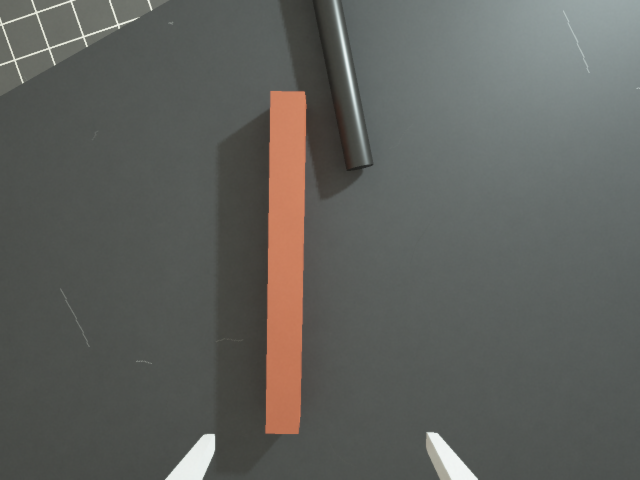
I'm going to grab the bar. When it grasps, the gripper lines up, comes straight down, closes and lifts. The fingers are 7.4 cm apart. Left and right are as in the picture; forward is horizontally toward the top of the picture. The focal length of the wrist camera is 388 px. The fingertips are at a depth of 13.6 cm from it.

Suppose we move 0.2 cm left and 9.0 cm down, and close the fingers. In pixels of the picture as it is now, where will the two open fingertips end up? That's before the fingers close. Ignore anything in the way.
[252, 354] and [379, 353]

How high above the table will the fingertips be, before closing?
1.2 cm

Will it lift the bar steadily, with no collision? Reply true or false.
true
